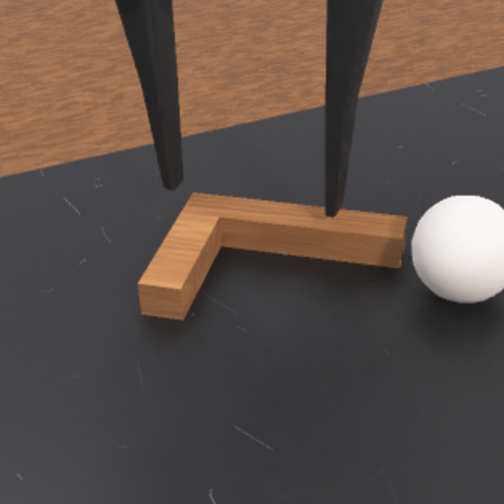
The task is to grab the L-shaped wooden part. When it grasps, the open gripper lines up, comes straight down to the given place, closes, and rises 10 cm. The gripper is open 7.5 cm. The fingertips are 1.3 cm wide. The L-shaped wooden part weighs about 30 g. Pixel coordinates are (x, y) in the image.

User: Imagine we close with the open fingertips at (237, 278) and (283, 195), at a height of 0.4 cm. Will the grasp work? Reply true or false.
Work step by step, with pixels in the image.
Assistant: Way in: clear.
The fingers overlap it by 1.3 cm from their tips.
Width at the pads: 1.9 cm
Once gripped, the pads press on it head-on.
Weight: about 30 g
Center of mass: (255, 241), 1.3 cm horizontally from the middle of where it's gripped
The pads can hold that.
Answer: true
